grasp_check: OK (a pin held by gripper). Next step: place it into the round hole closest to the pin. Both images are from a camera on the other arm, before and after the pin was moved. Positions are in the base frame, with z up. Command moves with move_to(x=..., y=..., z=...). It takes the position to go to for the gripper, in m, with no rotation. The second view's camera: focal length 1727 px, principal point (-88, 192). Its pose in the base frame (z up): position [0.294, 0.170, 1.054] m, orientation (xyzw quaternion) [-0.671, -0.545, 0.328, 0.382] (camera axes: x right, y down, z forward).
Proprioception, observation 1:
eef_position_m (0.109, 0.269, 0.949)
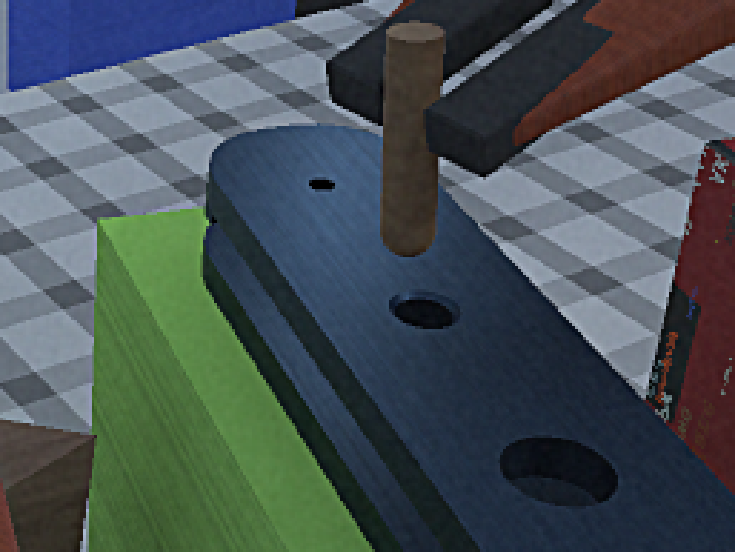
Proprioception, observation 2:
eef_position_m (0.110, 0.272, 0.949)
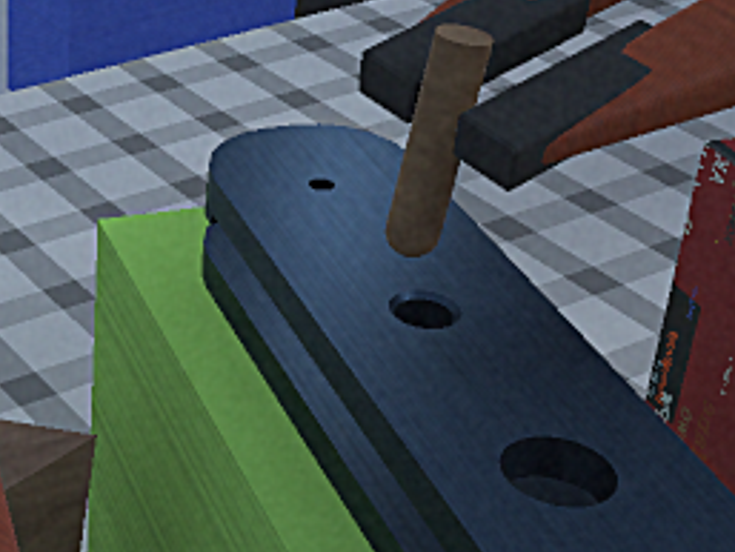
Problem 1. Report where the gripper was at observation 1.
(0.109, 0.269, 0.949)
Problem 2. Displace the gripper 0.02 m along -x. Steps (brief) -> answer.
Now at (0.110, 0.272, 0.949)
Move by (-0.020, 0.000, 0.000)
x: 0.110 - 0.020 = 0.090
y: 0.272 + 0.000 = 0.272
z: 0.949 + 0.000 = 0.949
Final answer: move_to(x=0.090, y=0.272, z=0.949)
